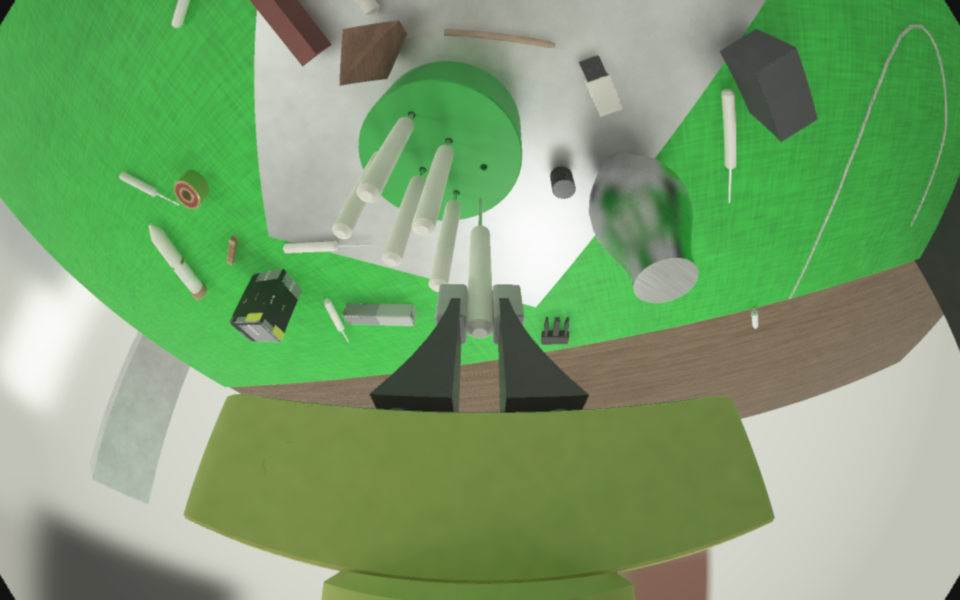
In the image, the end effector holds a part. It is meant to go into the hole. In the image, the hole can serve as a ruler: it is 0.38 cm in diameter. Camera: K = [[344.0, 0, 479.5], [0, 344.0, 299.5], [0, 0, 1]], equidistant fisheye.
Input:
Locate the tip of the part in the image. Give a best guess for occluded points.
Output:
[480, 198]
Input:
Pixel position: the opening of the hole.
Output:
[483, 167]
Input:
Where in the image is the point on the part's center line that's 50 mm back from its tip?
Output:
[480, 252]
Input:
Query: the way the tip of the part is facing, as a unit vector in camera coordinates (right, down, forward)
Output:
[0.00, -0.67, 0.74]
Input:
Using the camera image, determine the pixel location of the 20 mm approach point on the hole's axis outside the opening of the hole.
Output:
[481, 188]
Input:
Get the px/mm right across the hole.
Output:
1.9
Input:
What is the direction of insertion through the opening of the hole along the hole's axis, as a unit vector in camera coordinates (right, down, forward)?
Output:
[0.07, -0.80, 0.59]
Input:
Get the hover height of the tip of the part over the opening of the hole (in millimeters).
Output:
15 mm
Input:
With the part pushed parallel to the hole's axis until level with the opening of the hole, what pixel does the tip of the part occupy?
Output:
[482, 181]
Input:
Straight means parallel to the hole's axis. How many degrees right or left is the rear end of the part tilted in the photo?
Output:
2.6° right.
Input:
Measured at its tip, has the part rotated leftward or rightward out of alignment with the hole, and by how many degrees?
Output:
Leftward, 2.6°
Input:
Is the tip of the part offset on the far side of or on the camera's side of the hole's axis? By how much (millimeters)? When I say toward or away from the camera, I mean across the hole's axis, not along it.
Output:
Far side, 10 mm
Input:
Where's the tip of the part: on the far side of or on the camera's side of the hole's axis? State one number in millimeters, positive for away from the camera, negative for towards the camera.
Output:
10
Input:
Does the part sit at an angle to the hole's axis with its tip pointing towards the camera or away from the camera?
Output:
Away
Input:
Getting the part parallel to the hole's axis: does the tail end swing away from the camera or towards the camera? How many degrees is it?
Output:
Away, 11.8 degrees
